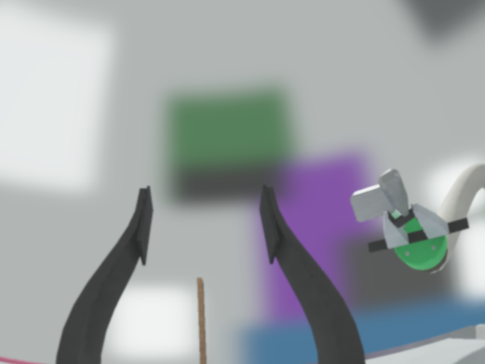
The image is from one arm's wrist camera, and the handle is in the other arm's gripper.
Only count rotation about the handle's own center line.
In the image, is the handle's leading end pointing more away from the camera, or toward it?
toward

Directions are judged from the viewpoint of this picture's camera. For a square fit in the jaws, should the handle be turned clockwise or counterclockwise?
clockwise

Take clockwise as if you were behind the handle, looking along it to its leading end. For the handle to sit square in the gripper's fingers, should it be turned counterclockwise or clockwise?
counterclockwise

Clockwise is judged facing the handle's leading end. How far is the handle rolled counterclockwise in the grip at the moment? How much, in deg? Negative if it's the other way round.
20

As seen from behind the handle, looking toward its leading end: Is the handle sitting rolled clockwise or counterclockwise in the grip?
clockwise
